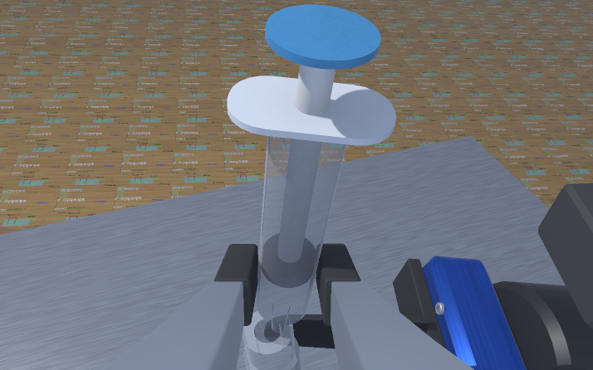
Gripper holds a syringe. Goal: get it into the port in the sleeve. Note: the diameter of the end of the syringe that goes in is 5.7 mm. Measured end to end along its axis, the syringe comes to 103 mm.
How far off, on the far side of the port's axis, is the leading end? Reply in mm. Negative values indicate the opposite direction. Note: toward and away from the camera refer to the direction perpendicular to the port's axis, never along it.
-1

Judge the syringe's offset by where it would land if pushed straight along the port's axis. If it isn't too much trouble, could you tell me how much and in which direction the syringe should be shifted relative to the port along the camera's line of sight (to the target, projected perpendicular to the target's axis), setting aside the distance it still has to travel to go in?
1 mm away from the camera

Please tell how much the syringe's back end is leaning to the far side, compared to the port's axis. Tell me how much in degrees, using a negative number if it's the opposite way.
-2.1

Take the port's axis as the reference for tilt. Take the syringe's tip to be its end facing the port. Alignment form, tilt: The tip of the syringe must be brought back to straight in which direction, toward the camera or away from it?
The tip must be brought back 2.1° toward the camera.

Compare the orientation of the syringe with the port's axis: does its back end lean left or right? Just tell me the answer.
Right

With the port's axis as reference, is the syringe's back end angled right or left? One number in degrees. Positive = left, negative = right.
-8.1

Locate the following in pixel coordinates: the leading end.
(278, 326)

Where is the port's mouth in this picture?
(267, 330)

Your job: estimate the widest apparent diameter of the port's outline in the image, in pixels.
28

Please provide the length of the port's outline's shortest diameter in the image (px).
24

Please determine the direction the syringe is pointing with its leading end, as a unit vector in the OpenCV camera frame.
[-0.07, 0.64, 0.76]

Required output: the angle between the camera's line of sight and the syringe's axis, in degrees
29.3

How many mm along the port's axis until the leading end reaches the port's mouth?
2 mm

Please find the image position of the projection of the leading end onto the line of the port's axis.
(267, 326)

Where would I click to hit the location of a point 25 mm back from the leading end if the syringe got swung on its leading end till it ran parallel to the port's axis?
(272, 284)

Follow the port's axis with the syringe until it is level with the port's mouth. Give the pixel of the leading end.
(278, 330)
